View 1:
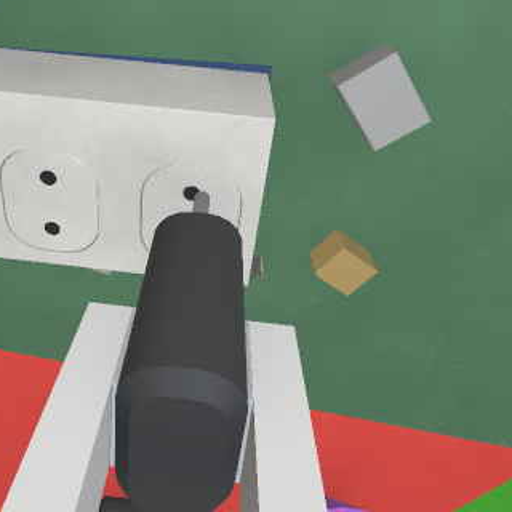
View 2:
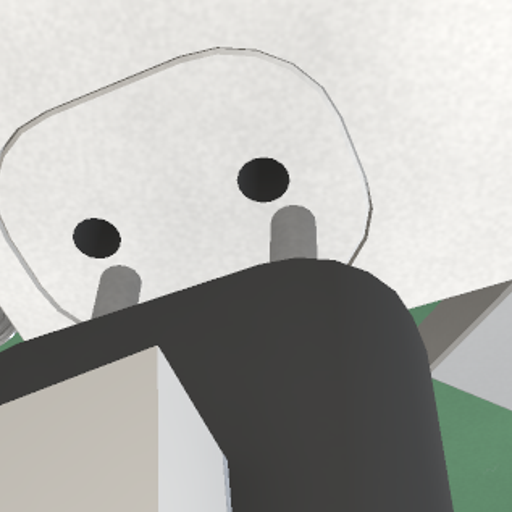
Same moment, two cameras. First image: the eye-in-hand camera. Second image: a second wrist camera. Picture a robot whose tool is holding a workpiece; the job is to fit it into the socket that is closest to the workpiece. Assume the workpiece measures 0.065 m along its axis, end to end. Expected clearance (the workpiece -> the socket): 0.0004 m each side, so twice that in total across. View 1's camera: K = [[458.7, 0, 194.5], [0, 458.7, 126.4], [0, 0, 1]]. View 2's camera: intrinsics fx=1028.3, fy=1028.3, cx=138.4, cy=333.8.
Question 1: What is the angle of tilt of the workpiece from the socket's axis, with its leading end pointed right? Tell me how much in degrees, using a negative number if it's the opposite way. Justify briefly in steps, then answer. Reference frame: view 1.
Leading end at (199, 223)
50 mm back along its center line: (183, 380)
If it were straight, that would be at (181, 382)
The difference has a component of 2.3 px right
At about 5.09 px/mm, that's 2.3 / 5.09 = 0.5 mm
Its tail end leans asin(0.5 / 50) = 1° that way, so its leading end points left
Answer: -1

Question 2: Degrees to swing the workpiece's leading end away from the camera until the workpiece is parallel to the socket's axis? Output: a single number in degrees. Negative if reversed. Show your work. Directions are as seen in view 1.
If it were straight, the workpiece would be seen about 38° from end-on
It's seen about 37° from end-on
Its tail end leans 38 - 37 = 1° closer to the camera, so its leading end points farther from the camera
Answer: -1

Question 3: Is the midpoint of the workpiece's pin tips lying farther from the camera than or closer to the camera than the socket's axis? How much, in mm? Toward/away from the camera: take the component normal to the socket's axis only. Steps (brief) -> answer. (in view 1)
View 1: leading end at (199, 223), socket at (189, 219)
View 2: leading end at (204, 251), socket at (177, 210)
Let g be the gap along the axis, d the offset away from view 1's camera, and s the offset to the right in view 1
s ≈ 3.2 mm
In view 1 it looks 0.8 mm out along the axis: 0.61 g + 0.79 d - 0.01 s = 0.8
In view 2 it looks 3.4 mm across the axis (right is positive): -0.85 d + 0.52 s = 3.4
Solving: g = 4.0 mm, d = -2.0 mm
Answer: Closer, 2.0 mm

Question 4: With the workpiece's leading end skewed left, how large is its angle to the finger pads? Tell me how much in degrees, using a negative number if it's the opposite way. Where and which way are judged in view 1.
1
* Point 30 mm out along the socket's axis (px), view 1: (178, 294)
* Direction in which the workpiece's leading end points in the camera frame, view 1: [0.07, -0.43, 0.90]
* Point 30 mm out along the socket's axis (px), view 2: (142, 411)
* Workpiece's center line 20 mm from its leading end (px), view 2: (190, 384)
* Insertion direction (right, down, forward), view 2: [0.12, -0.63, 0.76]
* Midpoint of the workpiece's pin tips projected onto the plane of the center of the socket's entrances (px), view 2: (207, 229)
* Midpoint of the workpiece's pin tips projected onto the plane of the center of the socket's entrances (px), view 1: (200, 215)

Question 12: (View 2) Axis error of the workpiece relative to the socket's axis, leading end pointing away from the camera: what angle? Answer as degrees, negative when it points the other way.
0

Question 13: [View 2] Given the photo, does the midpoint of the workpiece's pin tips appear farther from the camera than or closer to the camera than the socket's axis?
Farther

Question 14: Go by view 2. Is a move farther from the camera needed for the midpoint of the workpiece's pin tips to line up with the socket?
No
